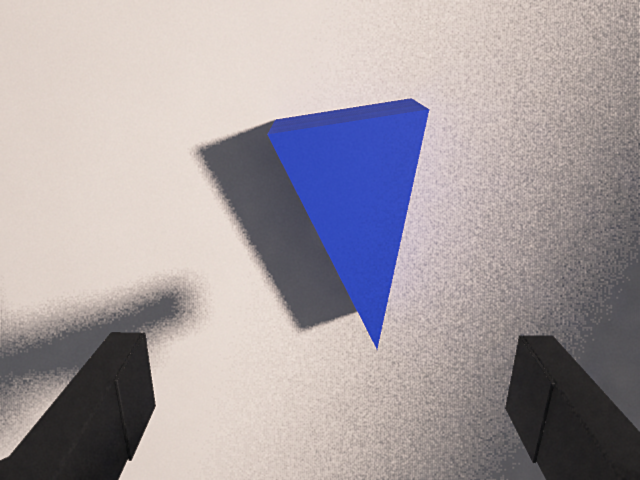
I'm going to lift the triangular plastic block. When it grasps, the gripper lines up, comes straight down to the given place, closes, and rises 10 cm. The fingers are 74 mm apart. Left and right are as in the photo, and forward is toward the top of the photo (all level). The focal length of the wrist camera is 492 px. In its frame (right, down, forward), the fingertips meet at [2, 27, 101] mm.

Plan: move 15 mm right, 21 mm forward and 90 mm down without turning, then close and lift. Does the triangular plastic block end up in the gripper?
Yes

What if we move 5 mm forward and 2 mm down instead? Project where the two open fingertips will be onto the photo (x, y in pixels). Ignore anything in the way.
[151, 345] and [511, 348]

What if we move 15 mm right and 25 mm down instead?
[240, 309] and [534, 311]

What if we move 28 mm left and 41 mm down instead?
[97, 280] and [360, 282]

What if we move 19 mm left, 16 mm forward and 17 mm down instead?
[82, 263] and [411, 265]

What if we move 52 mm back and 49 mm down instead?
[216, 409] and [436, 411]

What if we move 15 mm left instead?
[80, 370] and [441, 373]
